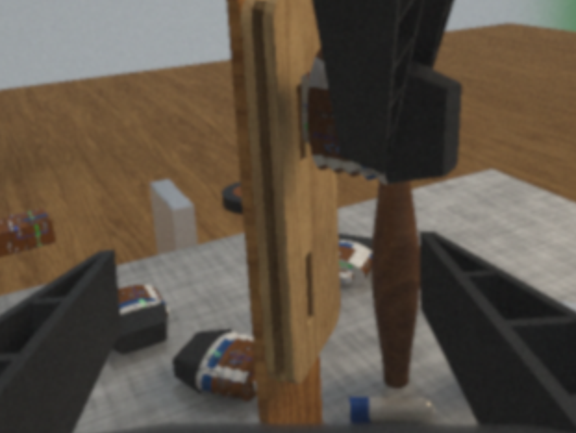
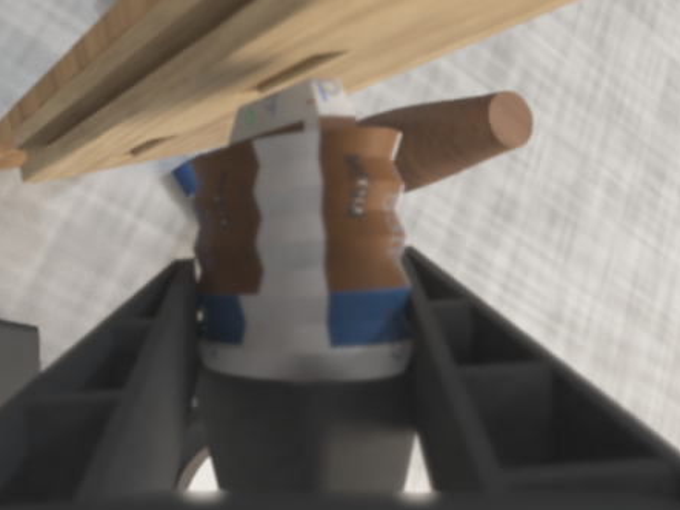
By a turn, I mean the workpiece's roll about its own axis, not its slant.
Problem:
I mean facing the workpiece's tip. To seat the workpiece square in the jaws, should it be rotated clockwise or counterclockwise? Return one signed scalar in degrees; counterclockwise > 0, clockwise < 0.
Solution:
-28
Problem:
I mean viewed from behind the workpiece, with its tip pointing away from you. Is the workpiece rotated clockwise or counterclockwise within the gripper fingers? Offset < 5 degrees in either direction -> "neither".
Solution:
Clockwise
